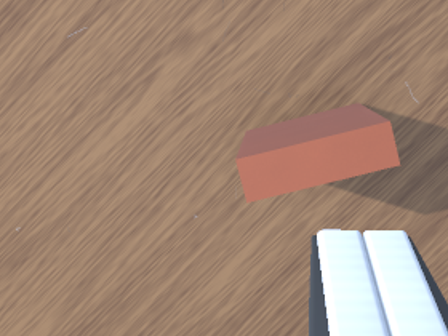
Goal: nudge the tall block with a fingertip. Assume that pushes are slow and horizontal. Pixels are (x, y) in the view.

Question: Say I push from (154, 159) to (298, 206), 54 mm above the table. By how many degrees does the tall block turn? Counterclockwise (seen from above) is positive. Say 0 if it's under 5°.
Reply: 44
